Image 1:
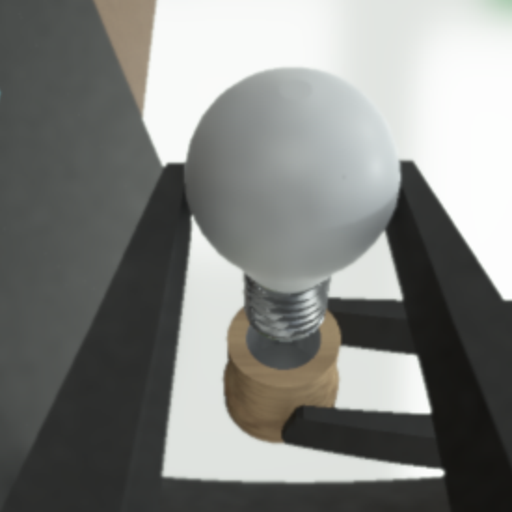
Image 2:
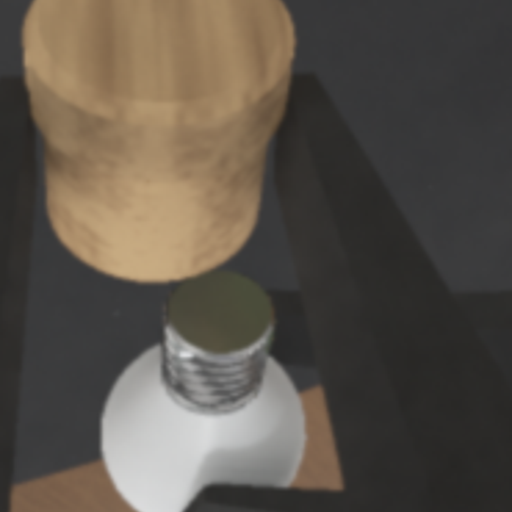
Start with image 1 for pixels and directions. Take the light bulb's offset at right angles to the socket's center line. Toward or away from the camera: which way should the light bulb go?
Away from the camera
